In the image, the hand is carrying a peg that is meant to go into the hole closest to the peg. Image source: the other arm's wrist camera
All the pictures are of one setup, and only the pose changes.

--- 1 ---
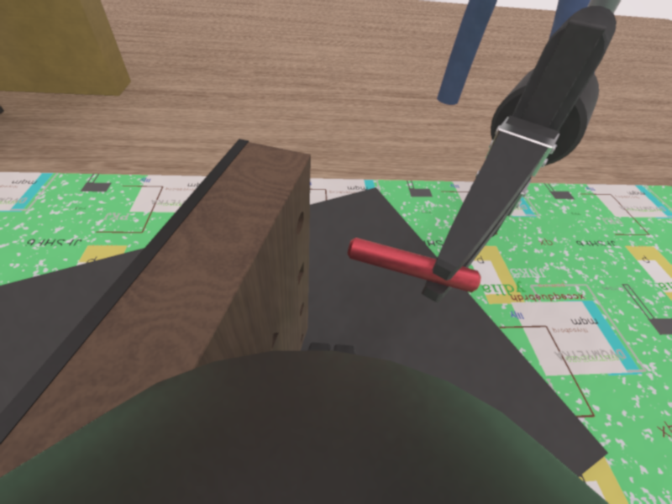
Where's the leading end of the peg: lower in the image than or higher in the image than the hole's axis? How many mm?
5.1 mm lower

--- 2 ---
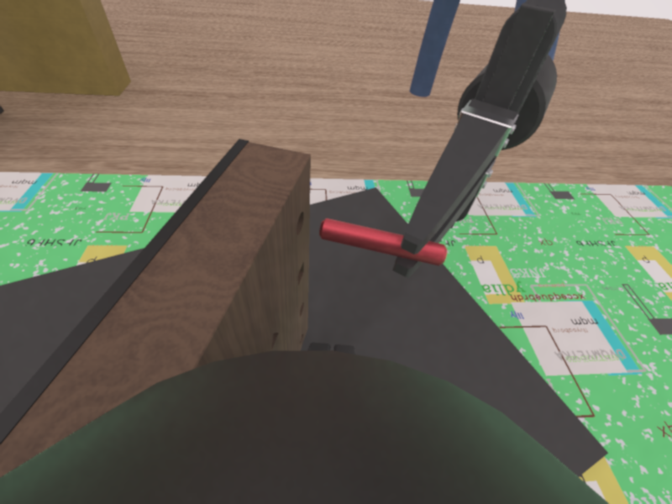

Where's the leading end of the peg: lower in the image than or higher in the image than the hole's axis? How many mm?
0.0 mm

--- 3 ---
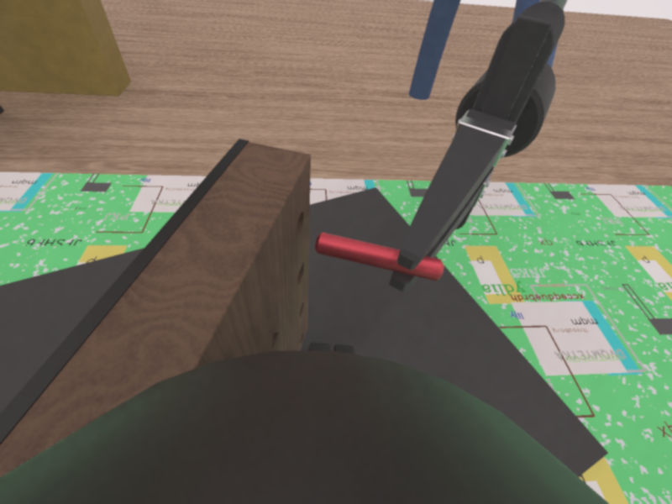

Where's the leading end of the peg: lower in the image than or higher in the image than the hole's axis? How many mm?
6.1 mm lower

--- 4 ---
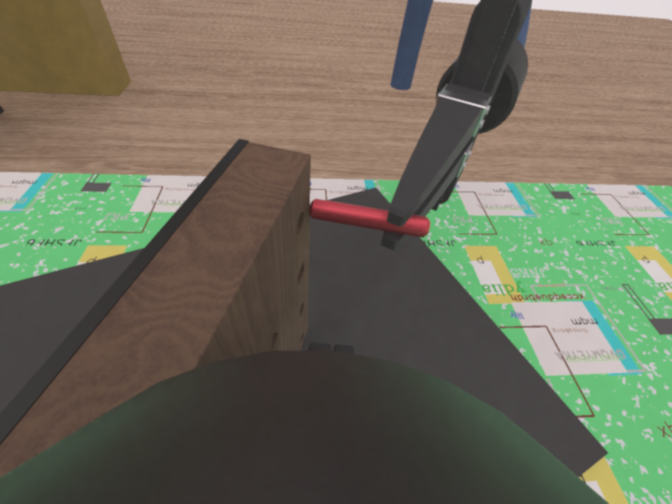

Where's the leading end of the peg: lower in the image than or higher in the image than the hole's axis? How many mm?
7.4 mm higher

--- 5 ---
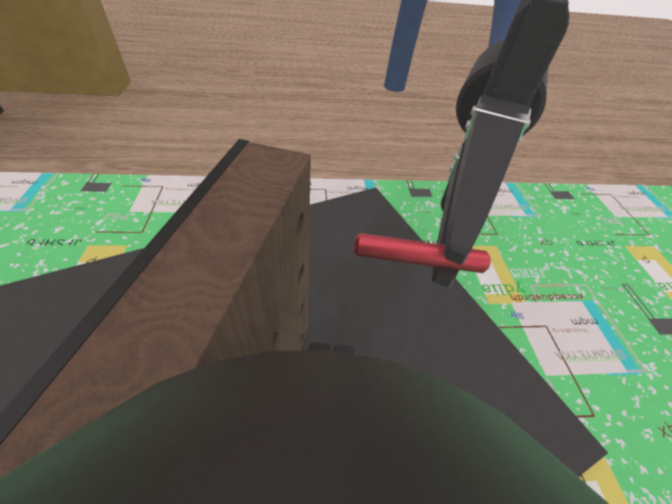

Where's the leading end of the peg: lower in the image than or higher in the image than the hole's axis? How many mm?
3.3 mm lower

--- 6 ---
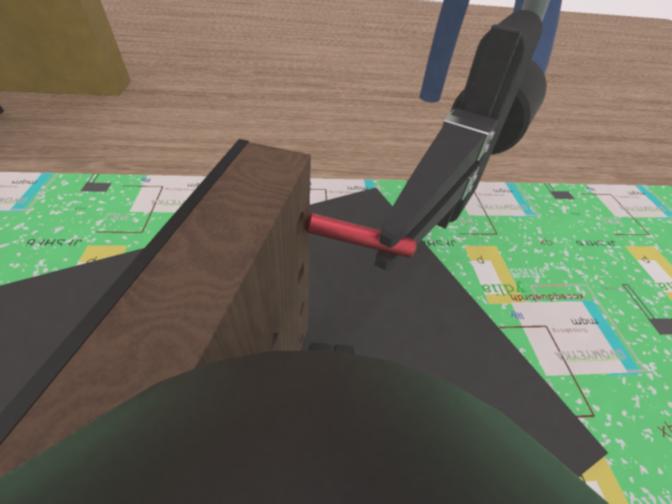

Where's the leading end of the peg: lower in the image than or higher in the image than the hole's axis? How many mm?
1.1 mm higher

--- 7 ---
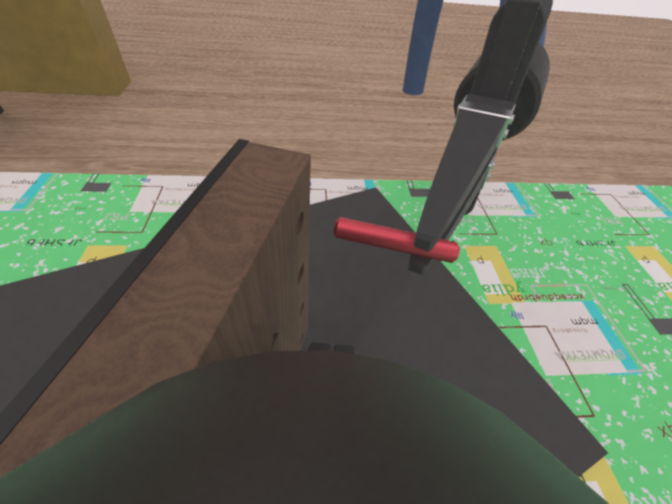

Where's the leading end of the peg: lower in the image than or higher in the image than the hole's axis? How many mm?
1.8 mm higher

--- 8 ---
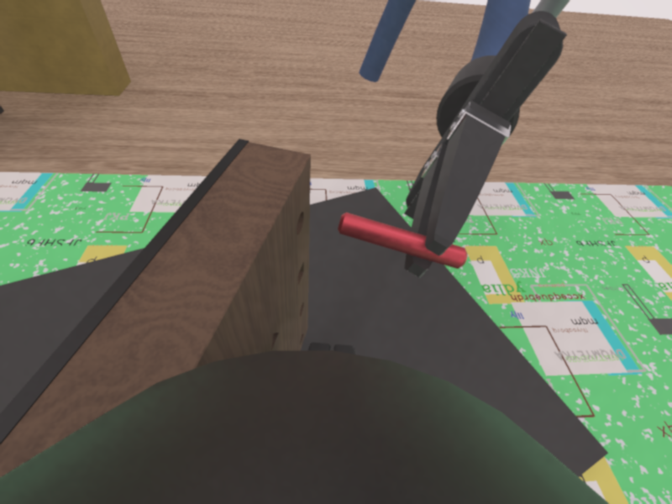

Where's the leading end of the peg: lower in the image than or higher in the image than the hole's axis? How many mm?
4.0 mm higher
